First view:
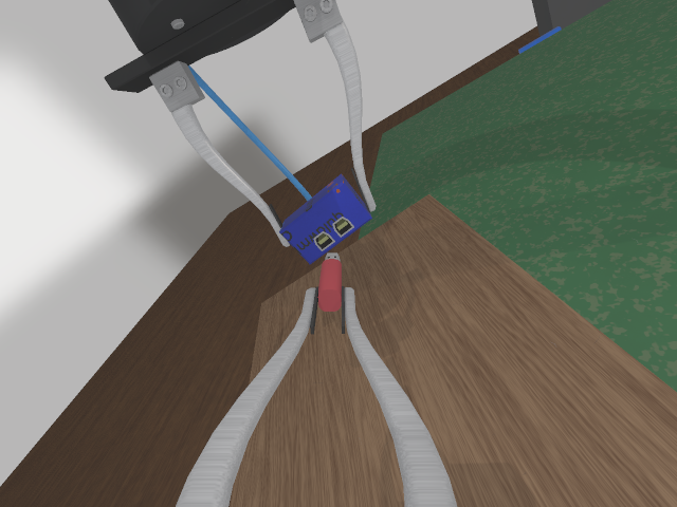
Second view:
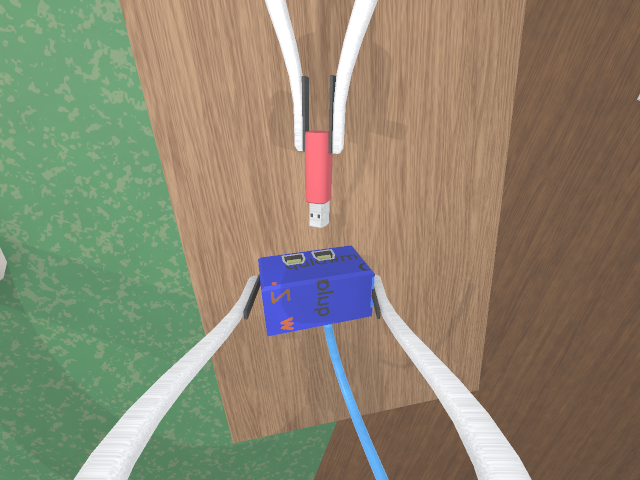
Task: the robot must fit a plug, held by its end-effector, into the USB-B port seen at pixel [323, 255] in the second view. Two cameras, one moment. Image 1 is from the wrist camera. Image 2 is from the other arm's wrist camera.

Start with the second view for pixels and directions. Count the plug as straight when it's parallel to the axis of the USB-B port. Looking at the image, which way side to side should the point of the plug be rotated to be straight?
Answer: Right
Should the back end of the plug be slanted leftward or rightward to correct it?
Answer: It should be slanted leftward.
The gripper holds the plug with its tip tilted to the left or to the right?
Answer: The tip is tilted to the left.
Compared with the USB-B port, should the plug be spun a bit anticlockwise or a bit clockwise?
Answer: anticlockwise
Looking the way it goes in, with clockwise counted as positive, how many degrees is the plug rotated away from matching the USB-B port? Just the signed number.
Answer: +37
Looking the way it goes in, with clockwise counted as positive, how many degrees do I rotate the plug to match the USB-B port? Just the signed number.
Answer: -37
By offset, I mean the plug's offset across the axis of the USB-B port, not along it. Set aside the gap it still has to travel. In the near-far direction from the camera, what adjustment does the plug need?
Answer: Move it nearer the camera.
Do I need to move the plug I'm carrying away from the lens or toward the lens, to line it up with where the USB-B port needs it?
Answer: I need to move it toward the lens.
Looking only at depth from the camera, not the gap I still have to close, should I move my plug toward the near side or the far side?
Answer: Toward the near side.
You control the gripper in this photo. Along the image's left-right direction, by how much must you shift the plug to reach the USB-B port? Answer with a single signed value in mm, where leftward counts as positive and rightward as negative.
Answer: -2 mm
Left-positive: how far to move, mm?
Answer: -2 mm
